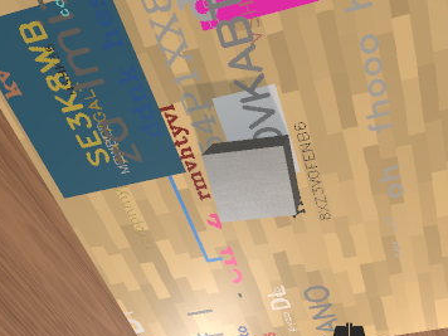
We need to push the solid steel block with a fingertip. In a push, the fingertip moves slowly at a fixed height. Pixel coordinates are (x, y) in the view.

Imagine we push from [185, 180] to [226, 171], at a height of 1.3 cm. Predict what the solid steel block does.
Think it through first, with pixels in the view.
In the view, it goes mostly right.
The center of mass is at [254, 178].
The push's line passes above the center of mass.
Pushing right, above the center of mass, turns it clockwise.
Answer: It slides, and turns clockwise by about 10° (seen from above).
